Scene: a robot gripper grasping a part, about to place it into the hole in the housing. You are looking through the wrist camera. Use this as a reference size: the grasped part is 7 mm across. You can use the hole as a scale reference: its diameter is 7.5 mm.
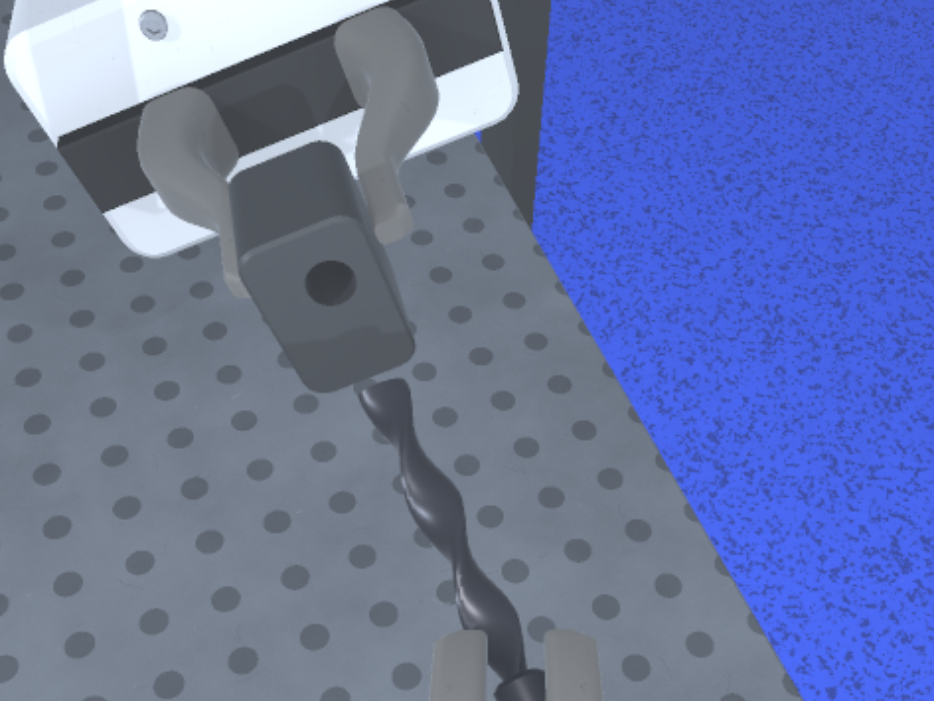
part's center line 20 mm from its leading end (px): [439, 512]
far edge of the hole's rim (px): [336, 305]
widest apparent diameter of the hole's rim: 52 px
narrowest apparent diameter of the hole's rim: 45 px
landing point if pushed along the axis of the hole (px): [359, 304]
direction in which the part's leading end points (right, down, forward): [-0.42, -0.86, 0.28]
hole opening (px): [331, 283]
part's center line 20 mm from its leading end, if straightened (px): [408, 491]
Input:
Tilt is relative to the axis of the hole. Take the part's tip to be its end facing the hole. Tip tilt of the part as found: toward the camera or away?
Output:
As found, the tip is tilted 20° toward the camera.
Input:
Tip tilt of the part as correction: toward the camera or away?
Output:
As correction, the tip should be tilted 20° away from the camera.
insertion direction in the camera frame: [-0.25, -0.75, 0.61]
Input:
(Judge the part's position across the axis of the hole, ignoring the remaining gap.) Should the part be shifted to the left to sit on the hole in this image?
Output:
Yes
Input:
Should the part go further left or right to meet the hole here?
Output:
left
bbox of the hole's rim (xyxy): [304, 260, 356, 305]
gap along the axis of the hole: 19.6 mm
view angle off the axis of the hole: 33°
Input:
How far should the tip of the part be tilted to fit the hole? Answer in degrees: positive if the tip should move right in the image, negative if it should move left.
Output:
+10°
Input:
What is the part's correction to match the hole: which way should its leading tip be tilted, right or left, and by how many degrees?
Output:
Right, 10 degrees
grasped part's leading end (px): [381, 388]
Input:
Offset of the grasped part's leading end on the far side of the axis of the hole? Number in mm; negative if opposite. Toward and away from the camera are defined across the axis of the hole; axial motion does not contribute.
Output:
4.5
